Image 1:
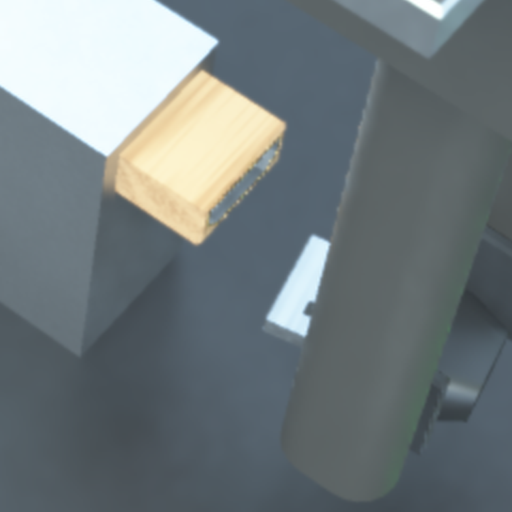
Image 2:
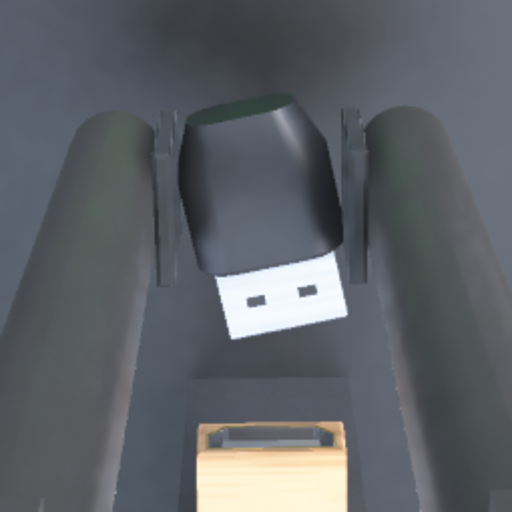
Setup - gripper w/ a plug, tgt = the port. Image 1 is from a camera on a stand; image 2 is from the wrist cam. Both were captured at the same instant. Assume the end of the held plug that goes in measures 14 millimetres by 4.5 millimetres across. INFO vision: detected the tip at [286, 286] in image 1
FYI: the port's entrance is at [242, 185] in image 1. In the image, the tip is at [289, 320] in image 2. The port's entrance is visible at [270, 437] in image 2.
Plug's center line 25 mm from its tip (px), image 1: [473, 369]
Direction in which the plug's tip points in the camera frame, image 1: [-0.88, -0.41, 0.22]
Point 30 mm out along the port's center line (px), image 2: [267, 191]
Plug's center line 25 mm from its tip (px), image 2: [243, 125]
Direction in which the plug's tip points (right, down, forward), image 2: [0.22, 0.94, 0.27]
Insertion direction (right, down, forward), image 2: [0.02, 0.96, 0.29]
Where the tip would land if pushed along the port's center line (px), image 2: [289, 395]
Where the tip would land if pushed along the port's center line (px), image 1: [222, 243]
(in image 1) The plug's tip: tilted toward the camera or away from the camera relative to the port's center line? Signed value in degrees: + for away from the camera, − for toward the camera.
-7
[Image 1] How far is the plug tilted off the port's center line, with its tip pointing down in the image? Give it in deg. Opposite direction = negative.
9
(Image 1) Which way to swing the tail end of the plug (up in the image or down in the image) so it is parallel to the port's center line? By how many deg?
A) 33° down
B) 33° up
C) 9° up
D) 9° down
D
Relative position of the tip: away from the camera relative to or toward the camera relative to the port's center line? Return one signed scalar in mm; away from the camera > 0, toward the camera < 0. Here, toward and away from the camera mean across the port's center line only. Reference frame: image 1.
7.2
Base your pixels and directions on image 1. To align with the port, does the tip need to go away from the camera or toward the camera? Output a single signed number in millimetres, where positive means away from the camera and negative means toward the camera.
-7.2
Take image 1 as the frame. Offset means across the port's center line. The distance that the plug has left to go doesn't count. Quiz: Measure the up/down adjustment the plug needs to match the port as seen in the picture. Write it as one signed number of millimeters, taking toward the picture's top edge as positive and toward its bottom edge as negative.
+7.4 mm
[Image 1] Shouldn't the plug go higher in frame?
Yes
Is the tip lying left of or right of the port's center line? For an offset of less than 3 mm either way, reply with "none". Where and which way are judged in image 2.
none
